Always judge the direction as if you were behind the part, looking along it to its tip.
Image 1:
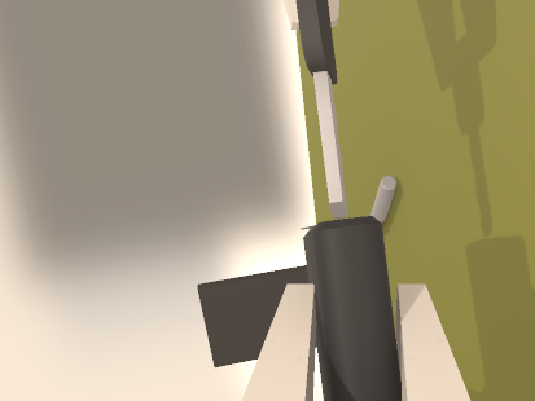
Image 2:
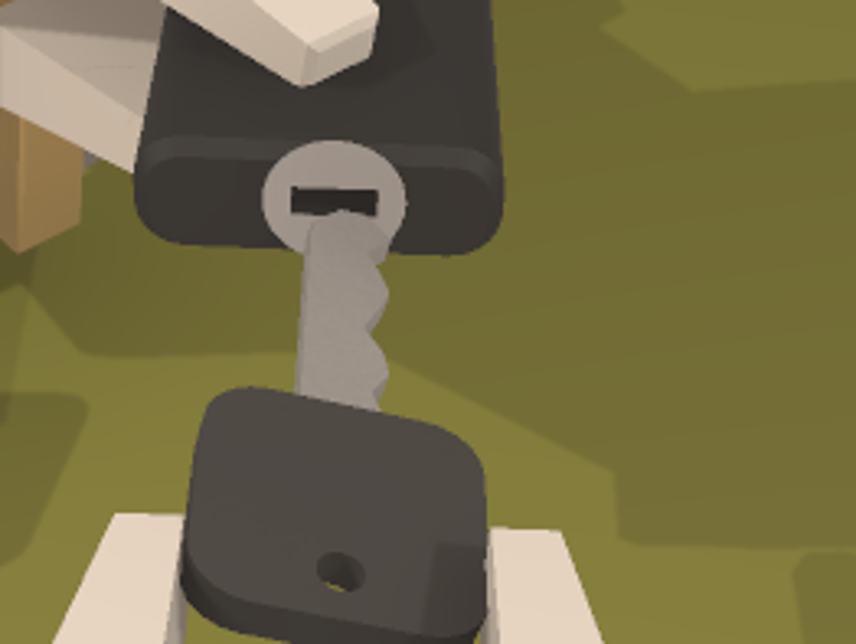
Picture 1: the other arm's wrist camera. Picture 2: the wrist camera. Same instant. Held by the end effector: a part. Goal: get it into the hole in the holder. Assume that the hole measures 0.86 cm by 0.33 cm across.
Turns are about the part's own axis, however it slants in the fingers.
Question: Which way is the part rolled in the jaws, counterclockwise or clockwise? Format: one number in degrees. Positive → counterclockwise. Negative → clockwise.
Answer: -13
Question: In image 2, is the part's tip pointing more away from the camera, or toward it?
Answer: away
